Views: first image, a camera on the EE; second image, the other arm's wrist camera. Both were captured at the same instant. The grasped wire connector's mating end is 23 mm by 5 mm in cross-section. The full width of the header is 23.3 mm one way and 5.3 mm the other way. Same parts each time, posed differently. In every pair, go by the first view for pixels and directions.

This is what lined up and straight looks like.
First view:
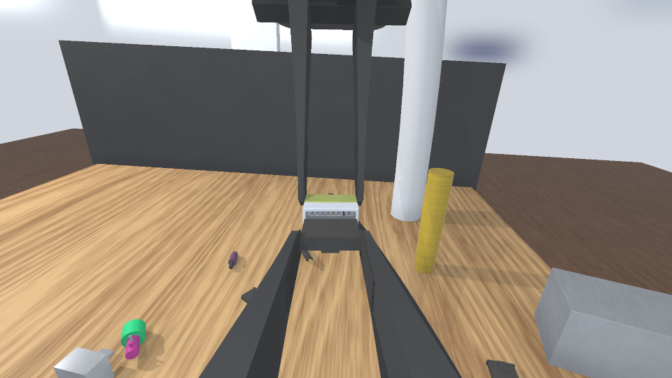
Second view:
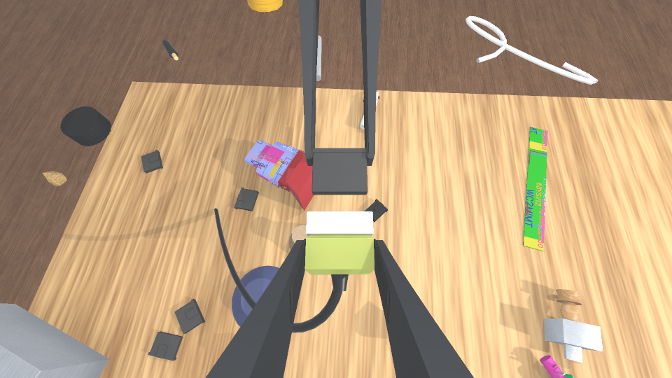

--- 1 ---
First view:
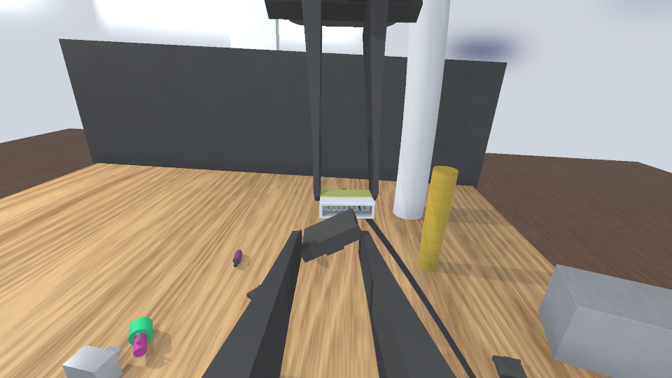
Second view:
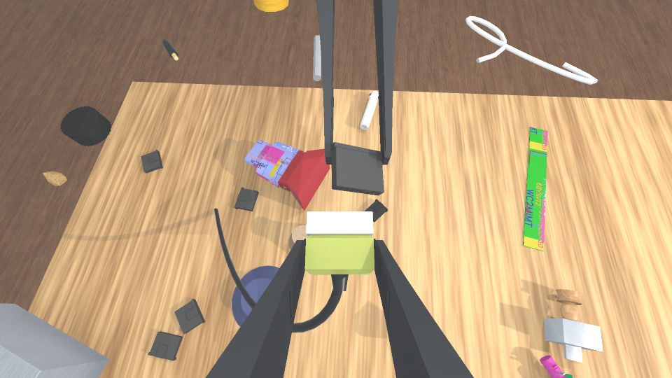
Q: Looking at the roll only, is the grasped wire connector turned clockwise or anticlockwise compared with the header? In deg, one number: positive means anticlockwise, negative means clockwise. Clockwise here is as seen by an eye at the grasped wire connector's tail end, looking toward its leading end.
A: +25

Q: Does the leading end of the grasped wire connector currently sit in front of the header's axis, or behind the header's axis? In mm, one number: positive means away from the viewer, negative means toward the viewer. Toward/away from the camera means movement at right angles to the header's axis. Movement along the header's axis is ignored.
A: +1.0

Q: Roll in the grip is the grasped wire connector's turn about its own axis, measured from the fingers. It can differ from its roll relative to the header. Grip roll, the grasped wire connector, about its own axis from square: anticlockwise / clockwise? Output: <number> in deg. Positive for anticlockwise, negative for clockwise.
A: +25

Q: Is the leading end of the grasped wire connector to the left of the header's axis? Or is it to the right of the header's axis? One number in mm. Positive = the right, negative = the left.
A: -8.1

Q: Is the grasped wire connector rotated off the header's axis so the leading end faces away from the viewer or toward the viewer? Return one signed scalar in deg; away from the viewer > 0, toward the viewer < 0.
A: -2

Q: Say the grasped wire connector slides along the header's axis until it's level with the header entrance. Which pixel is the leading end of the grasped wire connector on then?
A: (330, 214)

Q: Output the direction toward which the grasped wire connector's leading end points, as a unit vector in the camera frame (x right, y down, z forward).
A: [-0.05, -0.31, 0.95]

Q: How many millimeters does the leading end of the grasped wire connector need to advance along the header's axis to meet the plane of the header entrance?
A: 10.1 mm

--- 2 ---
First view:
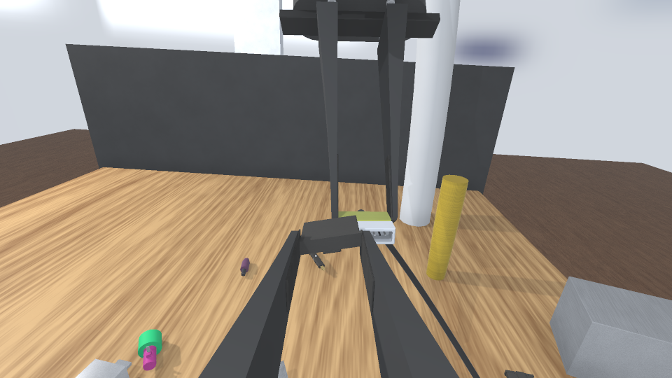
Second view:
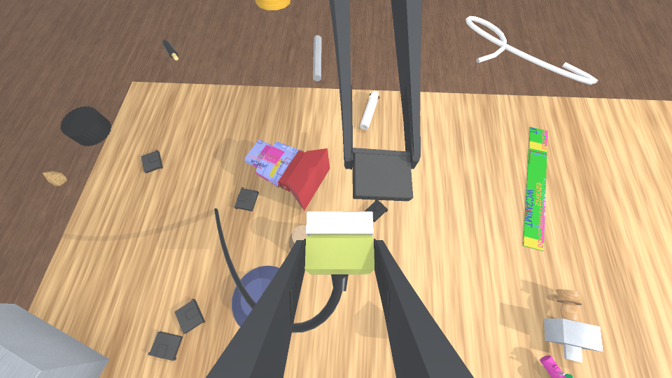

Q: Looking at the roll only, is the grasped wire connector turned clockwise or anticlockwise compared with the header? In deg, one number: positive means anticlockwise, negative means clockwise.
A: +9

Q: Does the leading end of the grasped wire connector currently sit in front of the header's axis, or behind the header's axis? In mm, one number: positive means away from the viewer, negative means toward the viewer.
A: -10.4

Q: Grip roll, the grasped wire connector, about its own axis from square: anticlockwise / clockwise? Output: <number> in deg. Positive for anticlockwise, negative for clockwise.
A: +9

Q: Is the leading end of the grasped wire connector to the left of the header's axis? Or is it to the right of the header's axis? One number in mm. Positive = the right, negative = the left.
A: -15.3

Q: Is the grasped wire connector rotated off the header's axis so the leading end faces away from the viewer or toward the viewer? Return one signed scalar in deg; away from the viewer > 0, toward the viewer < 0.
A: 0

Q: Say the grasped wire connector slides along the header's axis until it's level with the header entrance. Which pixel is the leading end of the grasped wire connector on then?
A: (330, 220)

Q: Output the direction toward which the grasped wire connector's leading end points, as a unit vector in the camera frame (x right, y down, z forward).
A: [-0.03, -0.28, 0.96]

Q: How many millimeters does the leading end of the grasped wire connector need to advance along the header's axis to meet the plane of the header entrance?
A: 4.0 mm
